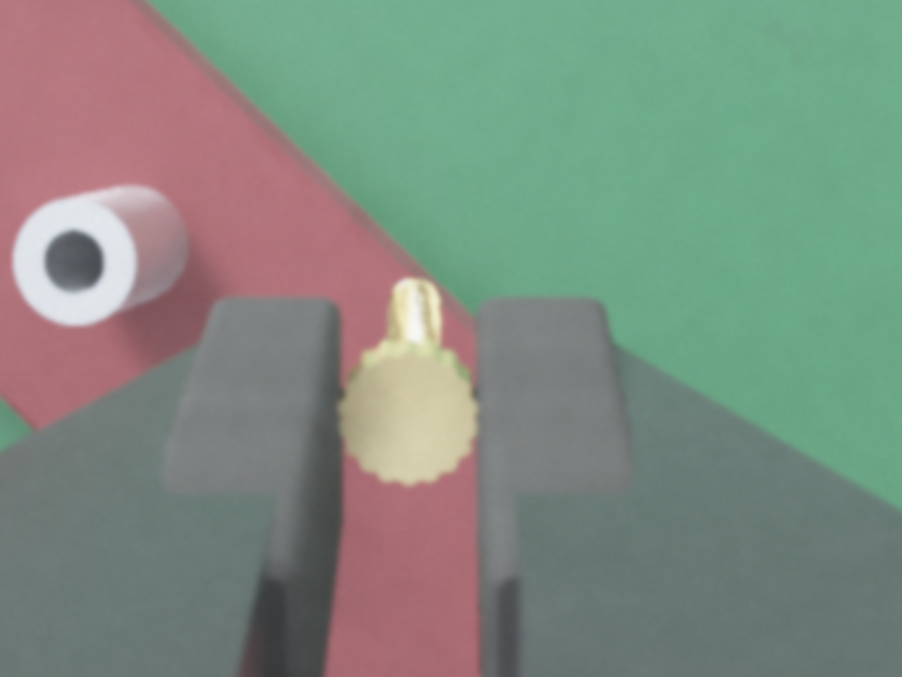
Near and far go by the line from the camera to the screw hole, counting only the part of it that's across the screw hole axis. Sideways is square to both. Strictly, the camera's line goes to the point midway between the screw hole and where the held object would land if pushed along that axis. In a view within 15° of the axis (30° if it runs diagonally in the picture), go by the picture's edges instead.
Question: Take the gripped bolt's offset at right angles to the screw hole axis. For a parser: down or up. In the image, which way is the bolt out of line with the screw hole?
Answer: down
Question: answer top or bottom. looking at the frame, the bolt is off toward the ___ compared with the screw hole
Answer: bottom
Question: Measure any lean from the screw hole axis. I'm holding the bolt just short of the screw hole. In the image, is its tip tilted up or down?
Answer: Up
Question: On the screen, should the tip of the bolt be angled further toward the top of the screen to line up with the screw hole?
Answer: No
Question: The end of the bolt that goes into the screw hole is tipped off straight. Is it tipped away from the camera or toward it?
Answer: away
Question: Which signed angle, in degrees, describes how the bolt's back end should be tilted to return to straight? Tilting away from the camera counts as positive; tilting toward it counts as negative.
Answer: +3.6°
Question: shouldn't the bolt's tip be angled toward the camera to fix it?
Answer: yes
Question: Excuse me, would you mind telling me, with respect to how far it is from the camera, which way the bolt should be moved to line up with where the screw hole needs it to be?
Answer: Farther from the camera
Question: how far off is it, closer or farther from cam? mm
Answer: closer, 22 mm
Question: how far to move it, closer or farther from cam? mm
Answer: farther, 22 mm
